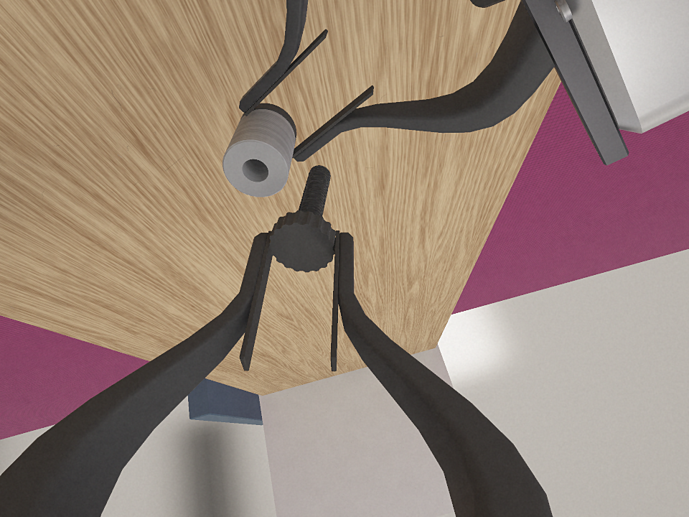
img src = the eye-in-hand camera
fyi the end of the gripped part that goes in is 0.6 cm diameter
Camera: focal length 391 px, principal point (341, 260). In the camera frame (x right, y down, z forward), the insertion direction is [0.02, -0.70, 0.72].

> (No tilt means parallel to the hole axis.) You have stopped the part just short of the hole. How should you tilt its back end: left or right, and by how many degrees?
Right, 4.3°

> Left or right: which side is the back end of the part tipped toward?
Left

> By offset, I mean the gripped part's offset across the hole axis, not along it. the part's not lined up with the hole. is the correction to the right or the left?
to the left

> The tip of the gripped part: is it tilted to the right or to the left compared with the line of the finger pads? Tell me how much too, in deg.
right, 4.4°

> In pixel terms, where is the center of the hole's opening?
(255, 170)

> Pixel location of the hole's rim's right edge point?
(268, 174)

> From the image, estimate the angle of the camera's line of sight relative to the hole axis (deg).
33.7°

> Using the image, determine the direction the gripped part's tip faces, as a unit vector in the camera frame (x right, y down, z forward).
[0.09, -0.69, 0.71]

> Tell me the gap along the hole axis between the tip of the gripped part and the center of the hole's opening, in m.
0.0011 m

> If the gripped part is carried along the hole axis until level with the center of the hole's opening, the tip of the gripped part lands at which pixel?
(320, 172)

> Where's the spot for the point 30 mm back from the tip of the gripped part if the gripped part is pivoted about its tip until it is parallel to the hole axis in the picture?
(312, 249)

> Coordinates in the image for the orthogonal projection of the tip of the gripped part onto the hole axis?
(254, 172)
